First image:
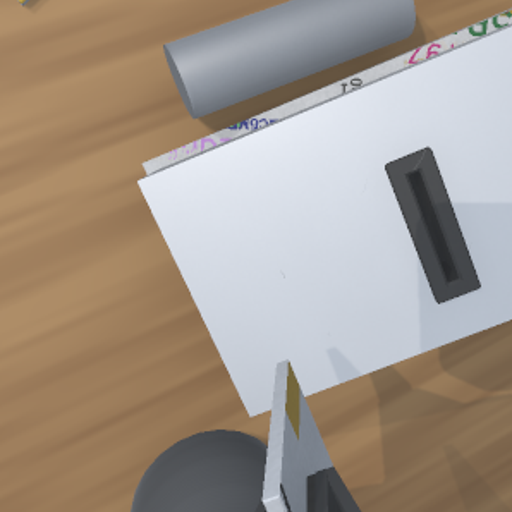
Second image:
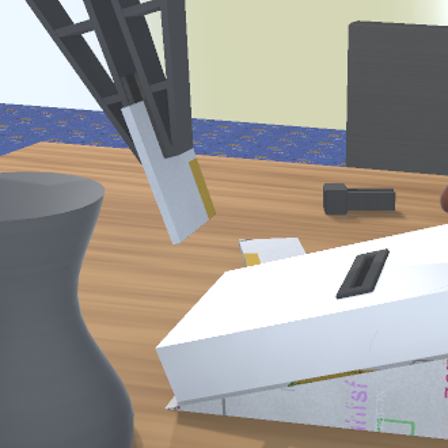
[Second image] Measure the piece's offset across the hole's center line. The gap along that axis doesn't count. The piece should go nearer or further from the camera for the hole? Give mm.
Further, 3.4 mm.

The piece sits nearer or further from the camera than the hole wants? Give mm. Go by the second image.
Nearer, 3.4 mm.

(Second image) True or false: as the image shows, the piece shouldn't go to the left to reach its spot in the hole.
True

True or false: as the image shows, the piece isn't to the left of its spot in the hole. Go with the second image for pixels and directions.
False

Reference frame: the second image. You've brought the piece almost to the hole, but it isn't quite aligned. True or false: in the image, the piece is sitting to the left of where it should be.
True
